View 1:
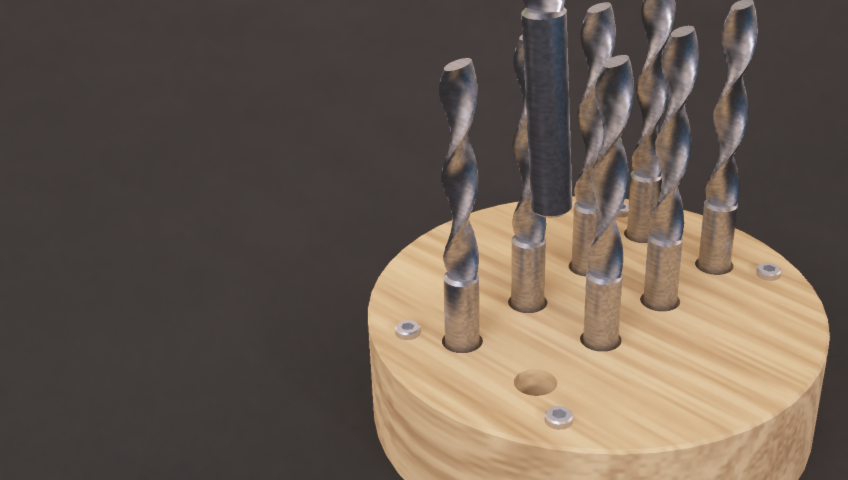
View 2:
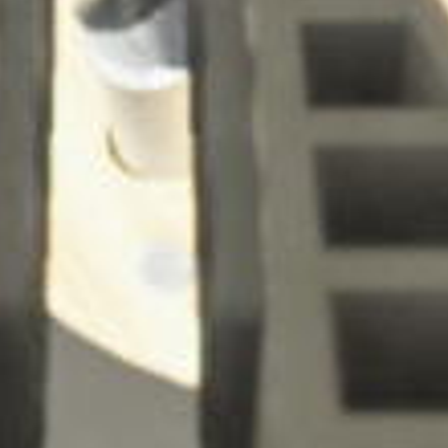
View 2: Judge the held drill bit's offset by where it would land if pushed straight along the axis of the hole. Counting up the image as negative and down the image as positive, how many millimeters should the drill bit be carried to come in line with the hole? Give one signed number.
-5.9 mm
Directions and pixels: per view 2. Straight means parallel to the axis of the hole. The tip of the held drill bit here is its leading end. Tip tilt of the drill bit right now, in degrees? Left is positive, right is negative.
-3°
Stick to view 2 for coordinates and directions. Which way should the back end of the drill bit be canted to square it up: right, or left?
It should be canted right.
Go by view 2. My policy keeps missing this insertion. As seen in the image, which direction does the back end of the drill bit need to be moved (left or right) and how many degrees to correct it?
Right, 3 degrees
